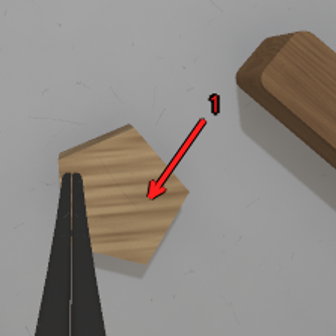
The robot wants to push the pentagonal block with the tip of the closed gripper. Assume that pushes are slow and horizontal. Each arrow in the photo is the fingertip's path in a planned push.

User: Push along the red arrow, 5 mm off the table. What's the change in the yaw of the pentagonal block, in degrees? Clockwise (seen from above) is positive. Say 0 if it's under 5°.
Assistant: 30
